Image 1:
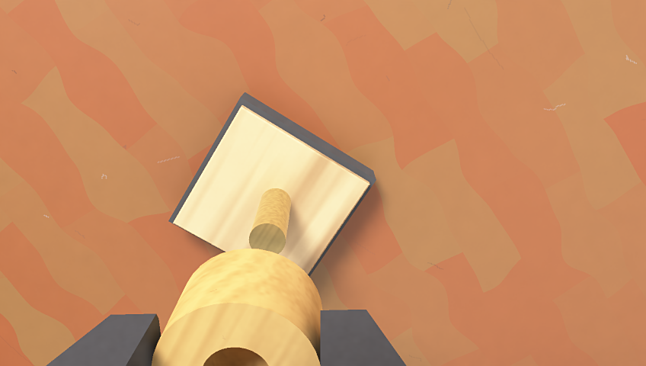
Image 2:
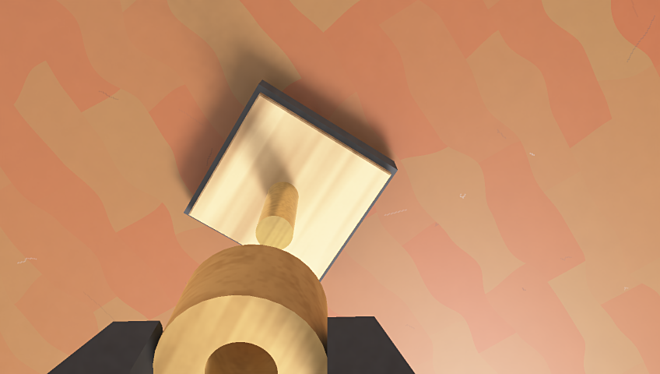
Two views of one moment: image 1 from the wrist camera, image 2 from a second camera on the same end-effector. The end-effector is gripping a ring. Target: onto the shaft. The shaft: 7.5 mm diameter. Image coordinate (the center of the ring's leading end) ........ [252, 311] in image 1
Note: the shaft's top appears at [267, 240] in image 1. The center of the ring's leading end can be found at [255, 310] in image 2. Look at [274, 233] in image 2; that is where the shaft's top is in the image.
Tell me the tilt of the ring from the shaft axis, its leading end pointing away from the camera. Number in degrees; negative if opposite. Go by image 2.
1
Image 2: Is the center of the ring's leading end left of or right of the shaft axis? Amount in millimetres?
0 mm
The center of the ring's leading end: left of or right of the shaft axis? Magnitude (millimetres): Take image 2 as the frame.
0 mm
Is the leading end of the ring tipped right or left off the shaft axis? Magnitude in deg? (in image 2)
0 degrees
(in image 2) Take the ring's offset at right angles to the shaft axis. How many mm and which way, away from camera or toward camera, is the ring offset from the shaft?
1 mm away from the camera.
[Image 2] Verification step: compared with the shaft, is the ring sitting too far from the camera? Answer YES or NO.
YES
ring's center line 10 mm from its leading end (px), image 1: [242, 351]
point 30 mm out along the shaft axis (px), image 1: [249, 320]
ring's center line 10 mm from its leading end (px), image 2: [247, 348]
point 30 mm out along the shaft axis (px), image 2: [256, 312]
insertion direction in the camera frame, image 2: [0.00, -0.31, 0.95]
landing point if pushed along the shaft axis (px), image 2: [272, 236]
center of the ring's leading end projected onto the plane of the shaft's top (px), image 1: [268, 237]
